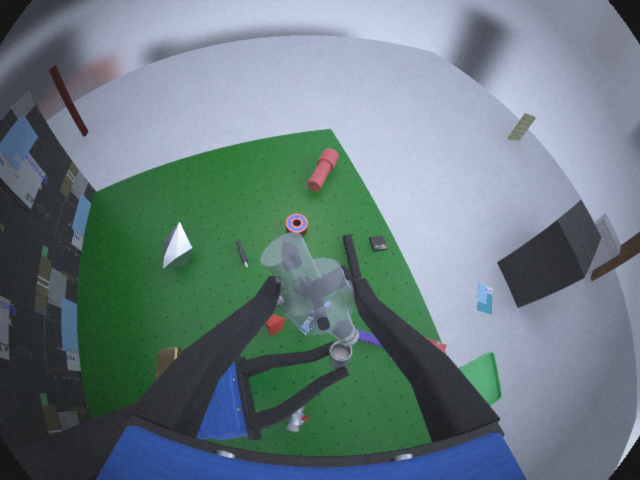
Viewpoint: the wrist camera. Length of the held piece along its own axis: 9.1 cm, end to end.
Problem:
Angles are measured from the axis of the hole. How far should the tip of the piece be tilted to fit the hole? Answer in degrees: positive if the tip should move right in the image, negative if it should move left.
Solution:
-28°
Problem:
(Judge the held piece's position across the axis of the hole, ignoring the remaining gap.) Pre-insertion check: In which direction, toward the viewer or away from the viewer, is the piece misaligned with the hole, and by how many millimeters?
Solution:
Toward the viewer, 3 mm
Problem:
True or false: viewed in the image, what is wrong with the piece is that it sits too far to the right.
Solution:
True
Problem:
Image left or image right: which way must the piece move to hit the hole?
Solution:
Image left
